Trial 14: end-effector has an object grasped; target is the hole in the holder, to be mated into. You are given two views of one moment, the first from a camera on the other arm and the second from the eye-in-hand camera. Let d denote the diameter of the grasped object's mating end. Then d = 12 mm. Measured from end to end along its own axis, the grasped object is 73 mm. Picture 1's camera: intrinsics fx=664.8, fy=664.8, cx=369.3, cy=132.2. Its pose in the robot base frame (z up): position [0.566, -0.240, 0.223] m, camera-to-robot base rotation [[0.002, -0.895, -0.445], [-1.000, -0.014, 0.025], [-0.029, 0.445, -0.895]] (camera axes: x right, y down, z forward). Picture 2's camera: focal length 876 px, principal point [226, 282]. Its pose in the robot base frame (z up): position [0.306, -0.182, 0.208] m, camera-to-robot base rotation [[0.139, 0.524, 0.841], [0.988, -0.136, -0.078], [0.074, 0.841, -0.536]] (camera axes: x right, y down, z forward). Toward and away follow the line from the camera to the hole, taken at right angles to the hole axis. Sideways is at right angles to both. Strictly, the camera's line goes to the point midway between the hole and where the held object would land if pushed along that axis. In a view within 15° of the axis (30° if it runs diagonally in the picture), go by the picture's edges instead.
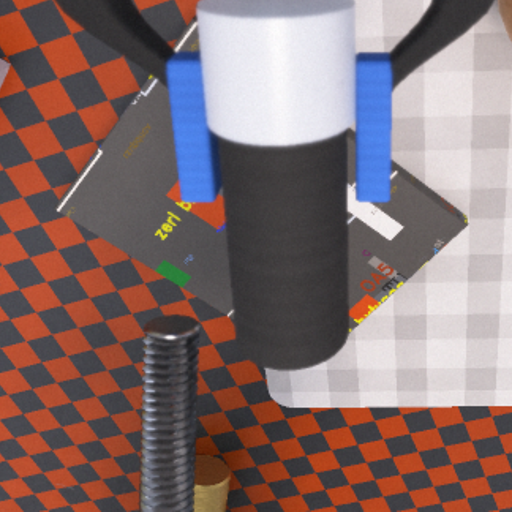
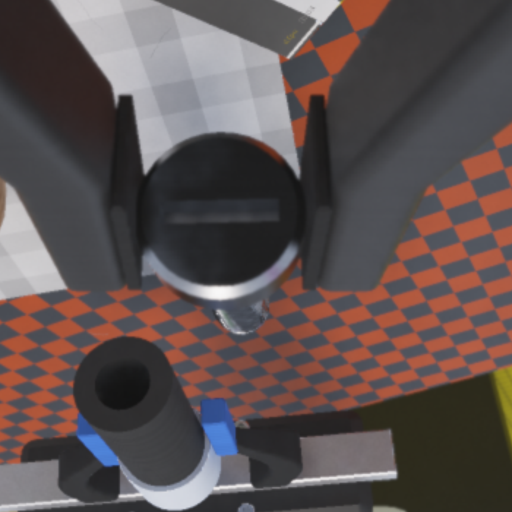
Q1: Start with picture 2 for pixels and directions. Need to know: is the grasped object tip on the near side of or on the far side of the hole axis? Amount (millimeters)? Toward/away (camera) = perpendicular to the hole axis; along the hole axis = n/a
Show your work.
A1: Picture 2: leading end at [241, 307], hole at [122, 382]
Picture 1: leading end at [172, 324], hole at [292, 330]
Let g be the gap along the axis, d the offset away from picture 2's camera, and s the offset to the right in picture 2
s ≈ 29.8 mm
In picture 2 it looks -0.7 mm out along the axis: 0.43 g + 0.89 d - 0.16 s = -0.7
In picture 1 it looks -3.5 mm out along the axis: 0.78 g - 0.55 d - 0.29 s = -3.5
Solving: g = 7.3 mm, d = 1.0 mm
Answer: Far side, 1.0 mm
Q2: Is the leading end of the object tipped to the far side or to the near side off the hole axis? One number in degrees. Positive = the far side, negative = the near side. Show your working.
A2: If it were straight, the object would be seen about 27° from end-on
It's seen about 10° from end-on
Its back end leans 27 - 10 = 17° to the near side, so its leading end points to the far side
Answer: 17
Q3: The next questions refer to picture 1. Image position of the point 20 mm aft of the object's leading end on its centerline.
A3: [169, 412]
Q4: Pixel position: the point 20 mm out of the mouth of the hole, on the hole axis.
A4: [296, 409]
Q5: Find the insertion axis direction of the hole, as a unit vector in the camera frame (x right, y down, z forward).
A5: [0.00, -0.93, -0.38]
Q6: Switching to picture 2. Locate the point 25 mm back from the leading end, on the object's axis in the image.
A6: [236, 283]
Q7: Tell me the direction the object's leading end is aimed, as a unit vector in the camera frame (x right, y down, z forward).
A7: [0.06, 0.20, 0.98]
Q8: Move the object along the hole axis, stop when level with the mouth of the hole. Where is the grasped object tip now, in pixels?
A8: [245, 321]
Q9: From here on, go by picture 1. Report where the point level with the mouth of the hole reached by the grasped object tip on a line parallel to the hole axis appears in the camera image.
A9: [168, 295]
